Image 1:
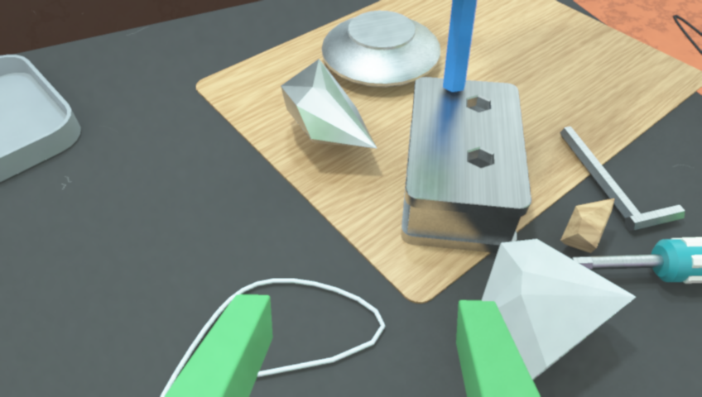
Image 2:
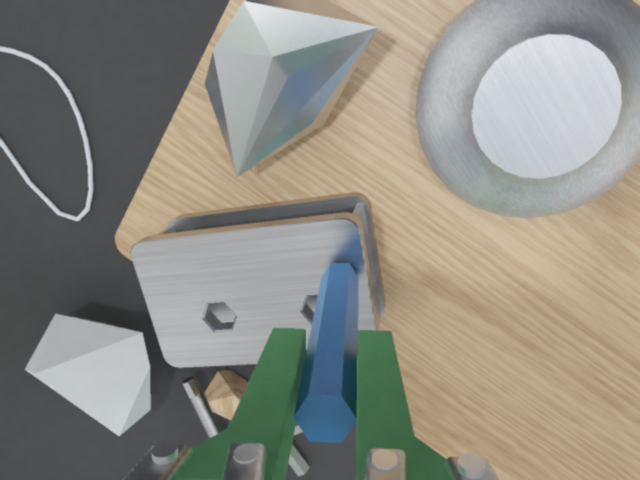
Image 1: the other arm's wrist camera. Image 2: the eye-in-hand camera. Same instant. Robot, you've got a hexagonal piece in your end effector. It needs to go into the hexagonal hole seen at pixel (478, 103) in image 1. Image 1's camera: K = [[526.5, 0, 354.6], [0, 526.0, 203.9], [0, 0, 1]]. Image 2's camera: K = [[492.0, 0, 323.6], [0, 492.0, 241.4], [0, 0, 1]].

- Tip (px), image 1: (454, 85)
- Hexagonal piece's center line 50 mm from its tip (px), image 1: (464, 6)
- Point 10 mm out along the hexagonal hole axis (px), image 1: (481, 90)
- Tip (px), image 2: (339, 278)
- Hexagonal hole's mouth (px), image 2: (319, 310)
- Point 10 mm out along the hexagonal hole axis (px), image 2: (314, 321)
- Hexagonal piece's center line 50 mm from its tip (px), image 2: (333, 338)
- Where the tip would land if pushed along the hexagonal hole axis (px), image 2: (340, 275)
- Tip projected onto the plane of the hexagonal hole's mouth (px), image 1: (453, 89)
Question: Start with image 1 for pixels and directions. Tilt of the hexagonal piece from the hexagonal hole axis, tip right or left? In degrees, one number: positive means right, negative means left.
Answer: 3
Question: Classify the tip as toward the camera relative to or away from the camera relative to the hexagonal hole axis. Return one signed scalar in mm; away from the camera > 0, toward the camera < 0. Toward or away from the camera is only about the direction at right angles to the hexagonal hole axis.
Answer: 10.0
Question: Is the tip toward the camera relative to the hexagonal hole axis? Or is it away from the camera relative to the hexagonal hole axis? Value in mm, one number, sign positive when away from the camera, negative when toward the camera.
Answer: 10.0
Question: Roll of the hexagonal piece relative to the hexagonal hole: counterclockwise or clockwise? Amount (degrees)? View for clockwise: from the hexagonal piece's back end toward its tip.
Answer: Clockwise, 9°
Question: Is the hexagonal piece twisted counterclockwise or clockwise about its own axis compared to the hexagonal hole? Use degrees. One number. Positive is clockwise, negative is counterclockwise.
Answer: 9
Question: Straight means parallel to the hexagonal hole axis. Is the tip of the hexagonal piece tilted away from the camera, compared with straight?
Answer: No
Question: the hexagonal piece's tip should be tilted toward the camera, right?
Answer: no
